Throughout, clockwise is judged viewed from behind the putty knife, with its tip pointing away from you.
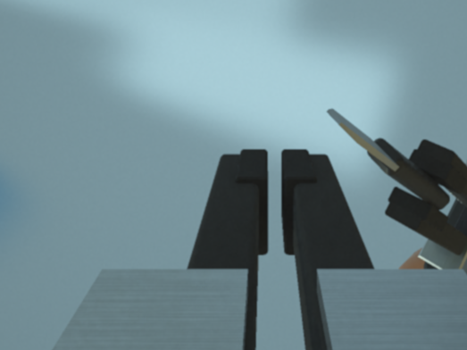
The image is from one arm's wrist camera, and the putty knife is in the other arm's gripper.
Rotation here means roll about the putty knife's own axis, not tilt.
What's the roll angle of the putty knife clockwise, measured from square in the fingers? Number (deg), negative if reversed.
-18.4
